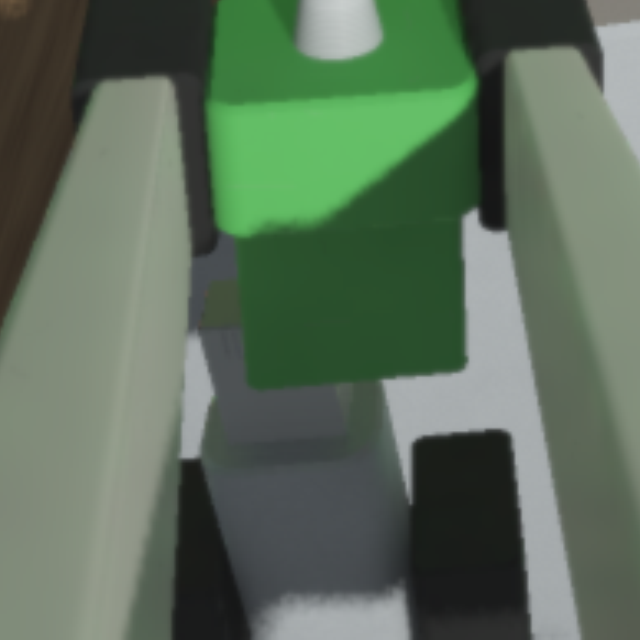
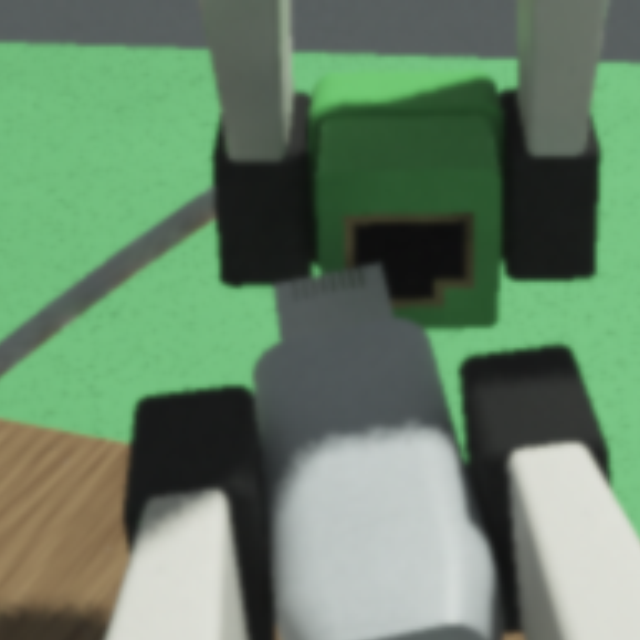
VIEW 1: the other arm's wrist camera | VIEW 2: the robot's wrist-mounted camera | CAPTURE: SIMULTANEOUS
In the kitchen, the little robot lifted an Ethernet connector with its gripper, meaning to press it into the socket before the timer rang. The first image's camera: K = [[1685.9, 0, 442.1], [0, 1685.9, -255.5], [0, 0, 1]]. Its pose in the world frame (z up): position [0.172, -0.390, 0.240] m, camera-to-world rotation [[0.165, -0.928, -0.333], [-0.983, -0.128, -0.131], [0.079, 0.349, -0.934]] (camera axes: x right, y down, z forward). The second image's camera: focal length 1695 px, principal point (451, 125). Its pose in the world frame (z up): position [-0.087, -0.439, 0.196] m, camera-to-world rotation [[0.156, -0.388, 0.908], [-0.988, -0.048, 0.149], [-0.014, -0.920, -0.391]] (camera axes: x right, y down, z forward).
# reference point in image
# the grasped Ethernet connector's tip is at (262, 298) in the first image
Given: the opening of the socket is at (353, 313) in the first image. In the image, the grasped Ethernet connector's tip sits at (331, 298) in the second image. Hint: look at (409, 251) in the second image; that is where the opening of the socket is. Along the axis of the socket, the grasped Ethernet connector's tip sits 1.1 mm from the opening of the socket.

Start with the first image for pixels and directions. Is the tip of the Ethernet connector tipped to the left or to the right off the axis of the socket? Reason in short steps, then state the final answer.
Tip at (262, 298)
30 mm back along its center line: (319, 523)
If it were straight, that would be at (282, 553)
The difference has a component of 38.0 px to the right
At about 10.0 px/mm, that's 38.0 / 10.0 = 3.8 mm
Its tail end leans asin(3.8 / 30) = 7° that way, so its tip points to the left
=> Left

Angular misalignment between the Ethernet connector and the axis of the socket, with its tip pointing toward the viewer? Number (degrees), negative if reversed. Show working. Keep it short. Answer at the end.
Tip at (262, 298)
30 mm back along its center line: (319, 523)
If it were straight, that would be at (282, 553)
The difference has a component of 22.8 px away from the viewer
At about 7.46 px/mm, that's 22.8 / 7.46 = 3.1 mm
Its tail end leans asin(3.1 / 30) = 6° that way, so its tip points toward the viewer
=> 6

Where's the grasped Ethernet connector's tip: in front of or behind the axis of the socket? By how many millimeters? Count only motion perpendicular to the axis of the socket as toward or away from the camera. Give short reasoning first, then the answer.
The first image: tip at (262, 298), socket at (353, 313)
The second image: tip at (331, 298), socket at (409, 251)
Let g be the gap along the axis, d the offset away from the first image's camera, and s the offset to the right in the first image
s ≈ -8.3 mm
In the first image it looks -2.0 mm out along the axis: 0.8 g - 0.6 d - 0.02 s = -2.0
In the second image it looks 4.7 mm out along the axis: 0.42 g + 0.91 d + 0.05 s = 4.7
Solving: g = 1.1 mm, d = 5.1 mm
=> Behind, 5.1 mm

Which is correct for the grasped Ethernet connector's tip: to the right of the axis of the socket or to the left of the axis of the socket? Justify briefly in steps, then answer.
Tip at (262, 298), socket at (353, 313)
Gap along the axis ≈ 1.1 mm
Pushed straight in, it lands at (262, 289)
Its miss has a component of 90.0 px to the left
Scale that way ≈ 10.82 px/mm
Offset = 90.0 / 10.82 = 8.3 mm
=> Left

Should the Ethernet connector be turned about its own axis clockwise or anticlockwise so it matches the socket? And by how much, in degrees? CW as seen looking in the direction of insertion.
Clockwise, 8°

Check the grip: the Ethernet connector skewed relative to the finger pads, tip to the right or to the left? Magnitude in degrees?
Left, 3°
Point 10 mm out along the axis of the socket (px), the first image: (359, 404)
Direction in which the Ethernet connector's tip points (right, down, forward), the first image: [-0.15, -0.90, -0.42]
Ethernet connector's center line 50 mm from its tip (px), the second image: (392, 628)
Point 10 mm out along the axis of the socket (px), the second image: (411, 293)
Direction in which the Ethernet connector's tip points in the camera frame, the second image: [-0.16, -0.44, 0.88]
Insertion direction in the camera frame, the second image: [-0.04, -0.35, 0.94]
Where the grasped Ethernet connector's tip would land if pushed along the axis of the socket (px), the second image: (331, 294)

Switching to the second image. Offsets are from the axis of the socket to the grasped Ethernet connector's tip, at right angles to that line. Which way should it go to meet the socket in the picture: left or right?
Right

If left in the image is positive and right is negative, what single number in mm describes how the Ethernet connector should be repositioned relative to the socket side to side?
-8.3 mm
